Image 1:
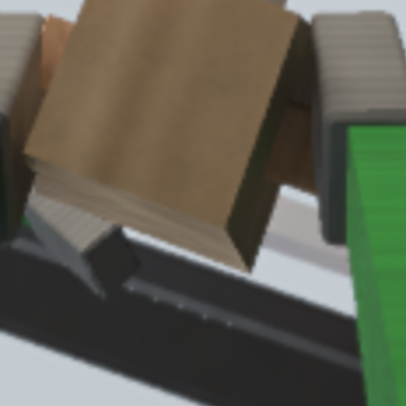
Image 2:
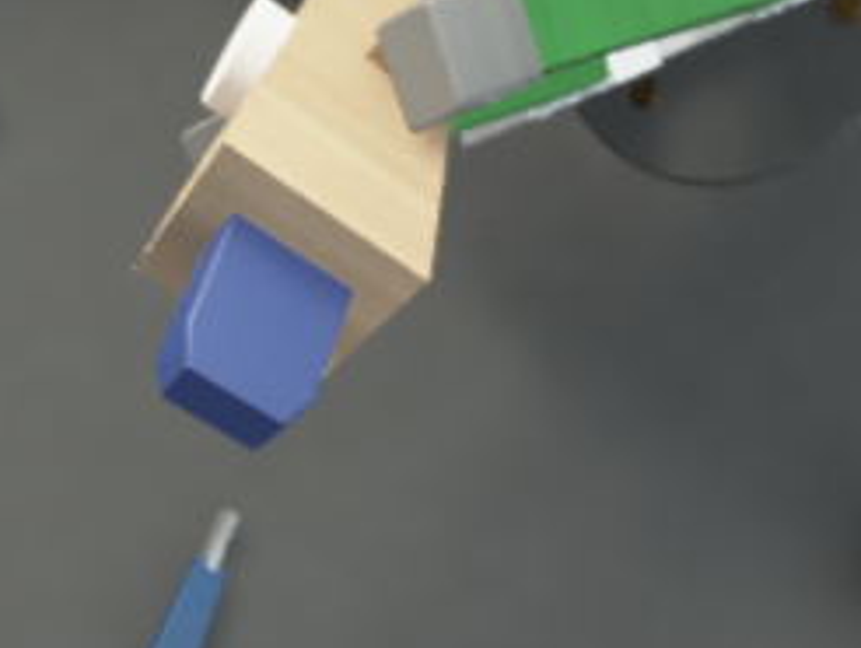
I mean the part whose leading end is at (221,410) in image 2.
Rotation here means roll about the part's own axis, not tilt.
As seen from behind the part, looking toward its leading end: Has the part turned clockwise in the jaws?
yes
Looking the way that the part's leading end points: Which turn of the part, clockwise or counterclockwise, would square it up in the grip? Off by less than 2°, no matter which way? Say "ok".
counterclockwise
